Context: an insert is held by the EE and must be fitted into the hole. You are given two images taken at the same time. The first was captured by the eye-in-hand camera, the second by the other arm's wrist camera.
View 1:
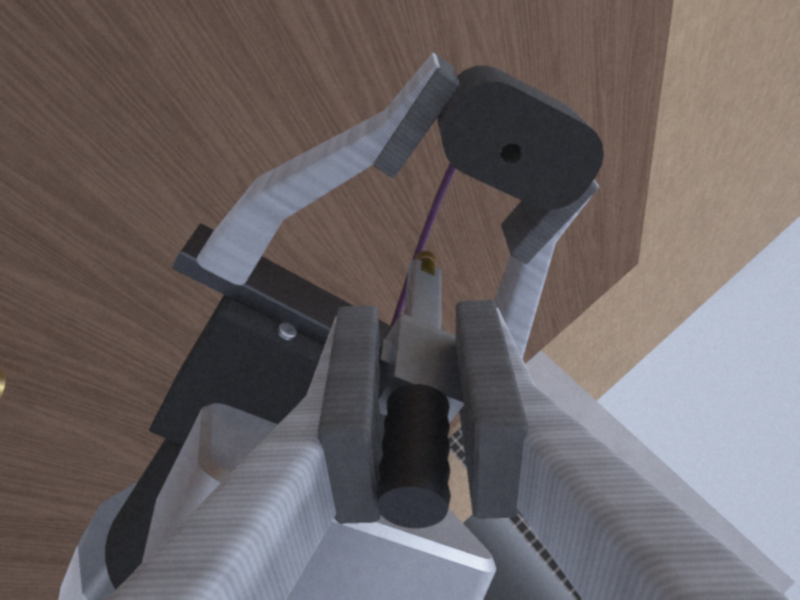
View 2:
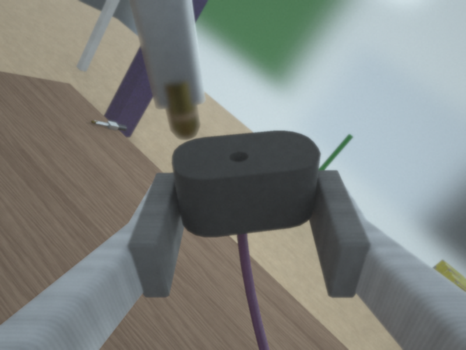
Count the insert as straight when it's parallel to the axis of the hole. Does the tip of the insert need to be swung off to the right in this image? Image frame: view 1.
No.
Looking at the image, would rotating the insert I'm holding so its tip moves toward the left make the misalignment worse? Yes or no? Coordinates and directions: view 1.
No
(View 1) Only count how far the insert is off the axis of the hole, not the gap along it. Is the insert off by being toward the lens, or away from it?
Away from the lens, 8 mm.
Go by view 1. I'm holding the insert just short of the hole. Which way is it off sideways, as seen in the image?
Left.
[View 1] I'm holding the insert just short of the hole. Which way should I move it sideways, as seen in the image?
Right.
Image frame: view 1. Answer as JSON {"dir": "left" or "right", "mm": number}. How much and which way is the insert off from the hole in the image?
{"dir": "left", "mm": 21}
